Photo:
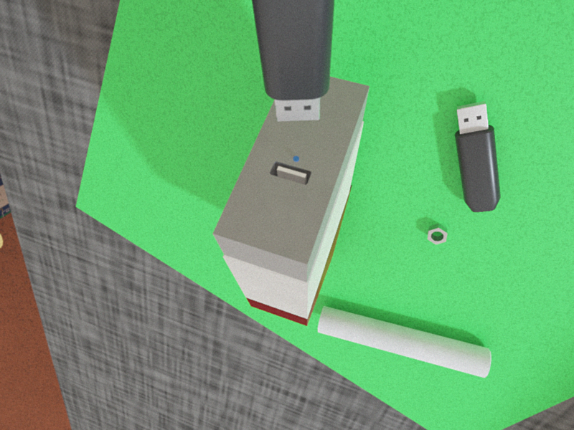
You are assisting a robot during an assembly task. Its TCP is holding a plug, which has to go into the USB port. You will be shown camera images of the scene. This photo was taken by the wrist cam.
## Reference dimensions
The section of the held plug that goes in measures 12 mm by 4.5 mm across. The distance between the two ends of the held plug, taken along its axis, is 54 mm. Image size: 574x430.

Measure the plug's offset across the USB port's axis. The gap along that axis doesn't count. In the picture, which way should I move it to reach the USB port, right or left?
left
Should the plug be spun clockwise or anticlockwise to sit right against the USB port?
clockwise
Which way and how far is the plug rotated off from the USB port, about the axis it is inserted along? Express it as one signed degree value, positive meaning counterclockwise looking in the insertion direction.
+20°
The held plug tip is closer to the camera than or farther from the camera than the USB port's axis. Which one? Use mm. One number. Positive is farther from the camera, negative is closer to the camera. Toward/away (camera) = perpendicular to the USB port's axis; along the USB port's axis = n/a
7.1
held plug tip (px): (298, 114)
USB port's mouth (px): (290, 172)
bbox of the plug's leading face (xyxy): [276, 107, 319, 121]
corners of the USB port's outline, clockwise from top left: (274, 160), (312, 171), (306, 185), (269, 174)
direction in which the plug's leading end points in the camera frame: [0.04, 0.42, 0.91]
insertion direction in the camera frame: [0.03, 0.42, 0.91]
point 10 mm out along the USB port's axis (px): (289, 155)
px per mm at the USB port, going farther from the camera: 2.7
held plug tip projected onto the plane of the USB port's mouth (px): (299, 153)
